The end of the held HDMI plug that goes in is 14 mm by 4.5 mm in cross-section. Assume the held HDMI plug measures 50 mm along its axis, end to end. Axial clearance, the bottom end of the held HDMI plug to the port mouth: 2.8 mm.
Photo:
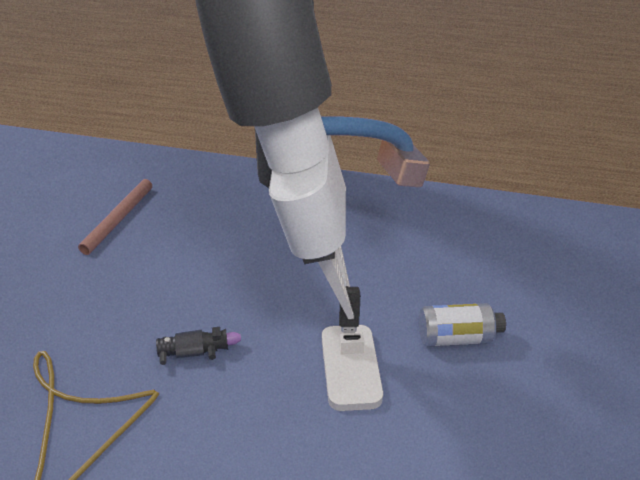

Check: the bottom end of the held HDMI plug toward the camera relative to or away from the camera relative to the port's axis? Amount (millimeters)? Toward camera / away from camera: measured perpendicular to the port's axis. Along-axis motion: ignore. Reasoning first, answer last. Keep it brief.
Leading end at (348, 331), port at (352, 337)
Gap along the axis ≈ 2.8 mm
Pushed straight in, it lands at (348, 333)
Its miss has a component of 3.8 px away from the camera
Scale that way ≈ 0.81 px/mm
Offset = 3.8 / 0.81 = 4.7 mm
So: away, 4.7 mm
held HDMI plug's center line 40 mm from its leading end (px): (350, 298)
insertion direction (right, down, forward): [-0.01, 0.79, 0.61]
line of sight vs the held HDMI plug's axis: 45 deg
